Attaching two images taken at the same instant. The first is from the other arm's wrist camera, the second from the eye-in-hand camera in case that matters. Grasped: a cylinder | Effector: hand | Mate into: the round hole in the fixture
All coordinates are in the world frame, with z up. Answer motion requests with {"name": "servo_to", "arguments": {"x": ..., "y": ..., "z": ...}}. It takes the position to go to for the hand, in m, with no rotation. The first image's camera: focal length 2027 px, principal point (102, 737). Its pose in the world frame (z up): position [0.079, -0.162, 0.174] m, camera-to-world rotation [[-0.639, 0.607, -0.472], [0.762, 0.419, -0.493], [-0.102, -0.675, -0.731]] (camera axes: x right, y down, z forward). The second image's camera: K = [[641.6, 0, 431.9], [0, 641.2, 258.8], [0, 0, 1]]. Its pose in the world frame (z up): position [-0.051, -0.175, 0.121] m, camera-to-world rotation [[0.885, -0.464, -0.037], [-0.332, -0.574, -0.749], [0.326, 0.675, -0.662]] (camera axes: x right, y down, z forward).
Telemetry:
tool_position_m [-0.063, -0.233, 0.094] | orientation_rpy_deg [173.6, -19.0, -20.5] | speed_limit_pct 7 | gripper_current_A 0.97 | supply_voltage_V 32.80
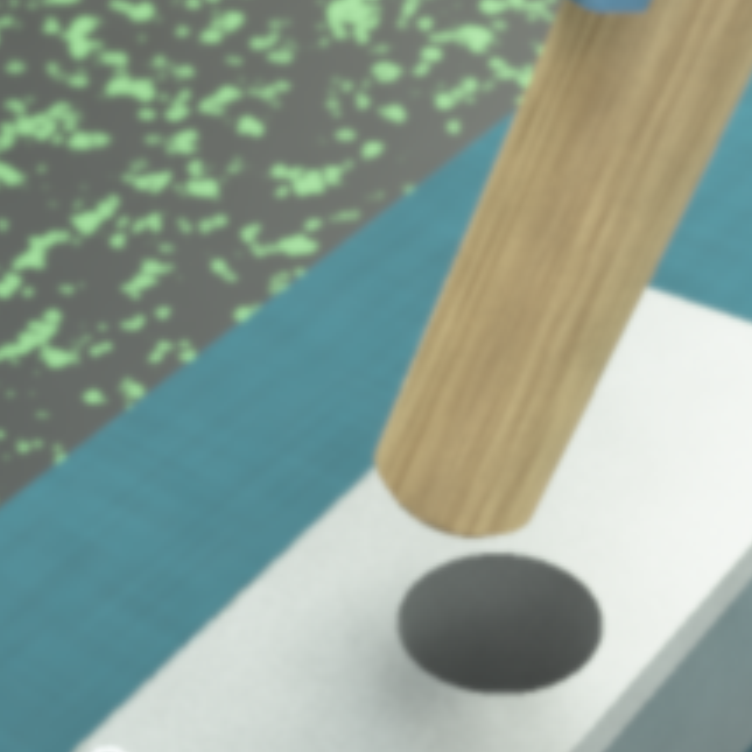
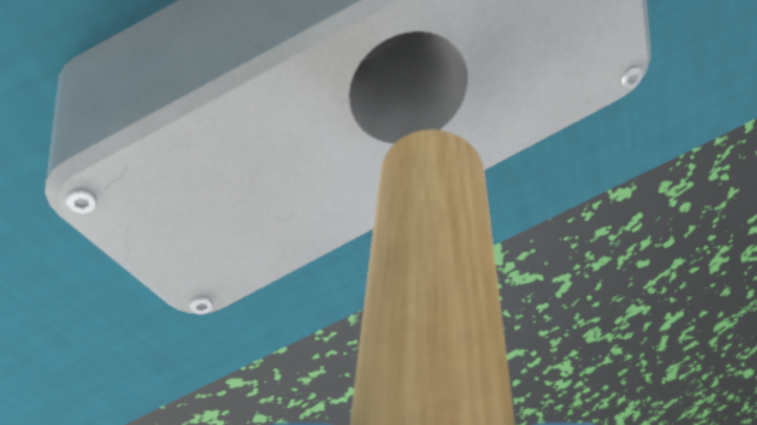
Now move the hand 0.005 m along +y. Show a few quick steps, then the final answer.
Now at [-0.063, -0.233, 0.094]
Move by [0.000, 0.005, 0.000]
x: -0.063 + 0.000 = -0.063
y: -0.233 + 0.005 = -0.228
z: 0.094 + 0.000 = 0.094
So: {"name": "servo_to", "arguments": {"x": -0.063, "y": -0.228, "z": 0.094}}
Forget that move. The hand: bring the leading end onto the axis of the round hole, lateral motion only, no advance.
{"name": "servo_to", "arguments": {"x": -0.060, "y": -0.225, "z": 0.094}}
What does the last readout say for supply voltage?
32.80 V
